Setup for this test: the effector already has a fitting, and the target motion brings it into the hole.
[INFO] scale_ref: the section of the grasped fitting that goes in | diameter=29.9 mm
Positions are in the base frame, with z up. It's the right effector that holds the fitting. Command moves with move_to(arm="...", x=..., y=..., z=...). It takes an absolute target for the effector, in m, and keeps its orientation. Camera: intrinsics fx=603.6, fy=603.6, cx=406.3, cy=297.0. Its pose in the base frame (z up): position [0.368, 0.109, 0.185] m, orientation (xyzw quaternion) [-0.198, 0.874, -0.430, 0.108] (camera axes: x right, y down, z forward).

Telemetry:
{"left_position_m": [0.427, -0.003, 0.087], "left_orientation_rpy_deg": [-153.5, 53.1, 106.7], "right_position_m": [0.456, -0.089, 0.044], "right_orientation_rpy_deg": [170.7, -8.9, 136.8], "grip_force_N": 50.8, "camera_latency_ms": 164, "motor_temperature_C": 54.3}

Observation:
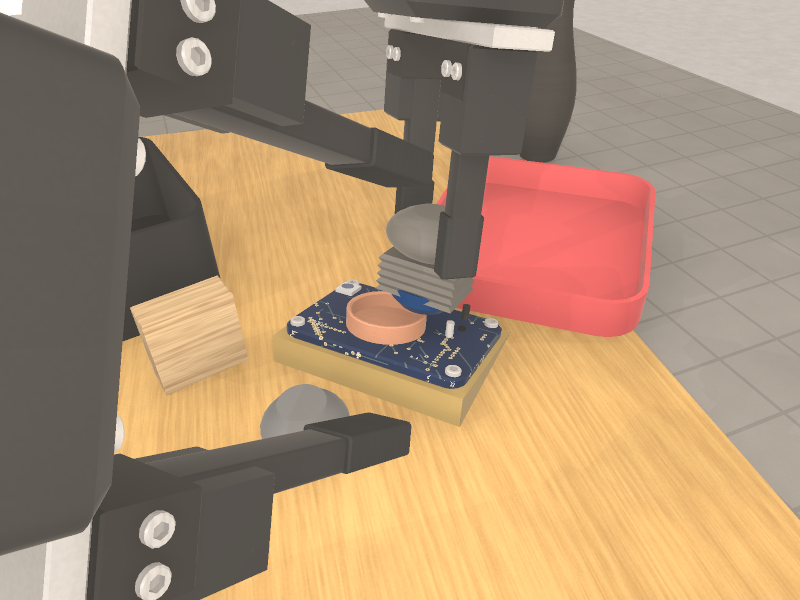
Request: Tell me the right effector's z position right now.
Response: 0.044
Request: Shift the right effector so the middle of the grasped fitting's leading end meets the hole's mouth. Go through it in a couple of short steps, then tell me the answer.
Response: Now at [0.456, -0.089, 0.044]
Move by [0.012, 0.011, 0.001]
x: 0.456 + 0.012 = 0.468
y: -0.089 + 0.011 = -0.078
z: 0.044 + 0.001 = 0.045
Answer: move_to(arm="right", x=0.468, y=-0.078, z=0.045)
